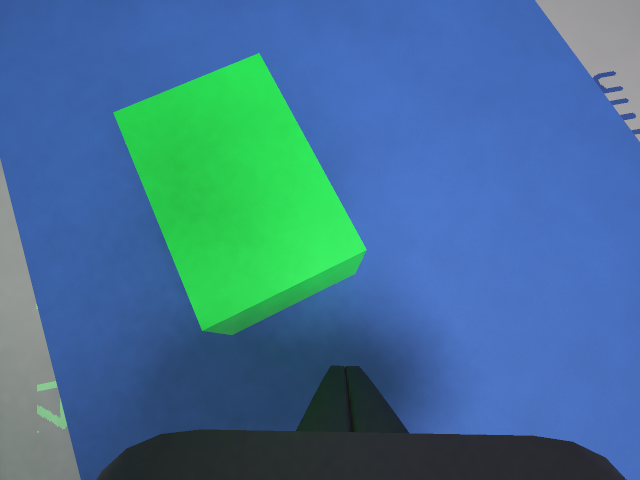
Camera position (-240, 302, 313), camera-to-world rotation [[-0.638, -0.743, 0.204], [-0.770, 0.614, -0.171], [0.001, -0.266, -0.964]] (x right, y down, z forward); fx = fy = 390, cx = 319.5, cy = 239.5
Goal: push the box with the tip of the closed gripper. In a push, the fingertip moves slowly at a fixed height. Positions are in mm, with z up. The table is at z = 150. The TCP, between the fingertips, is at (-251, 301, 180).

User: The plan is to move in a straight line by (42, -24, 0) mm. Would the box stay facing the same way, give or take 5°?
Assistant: No.
